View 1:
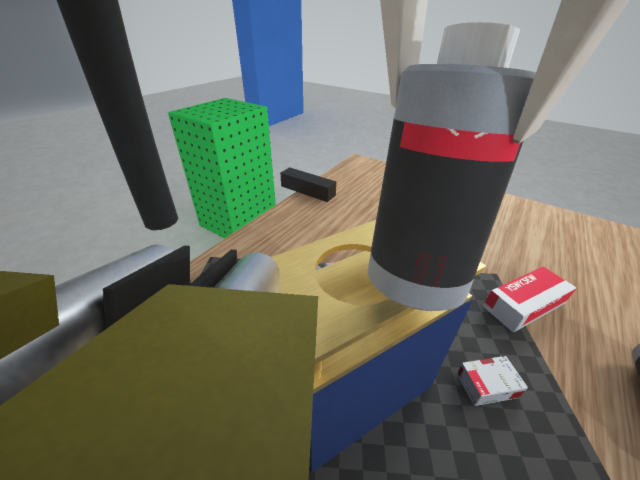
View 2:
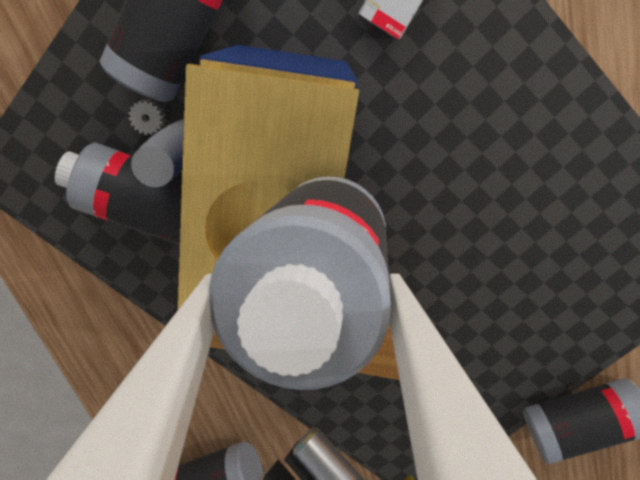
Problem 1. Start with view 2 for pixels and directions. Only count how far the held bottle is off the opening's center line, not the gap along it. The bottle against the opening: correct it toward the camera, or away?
away
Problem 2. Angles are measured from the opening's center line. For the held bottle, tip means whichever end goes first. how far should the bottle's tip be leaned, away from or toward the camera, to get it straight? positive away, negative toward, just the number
-9.3°
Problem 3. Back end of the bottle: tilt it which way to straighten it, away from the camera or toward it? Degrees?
Away from the camera, 9.3°
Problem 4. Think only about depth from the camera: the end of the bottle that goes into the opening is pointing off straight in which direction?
Away from the camera
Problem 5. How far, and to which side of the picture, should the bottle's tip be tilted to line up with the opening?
7.8° to the left
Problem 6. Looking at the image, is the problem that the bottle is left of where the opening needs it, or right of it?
It's right of it.
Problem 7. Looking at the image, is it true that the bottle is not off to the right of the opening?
No
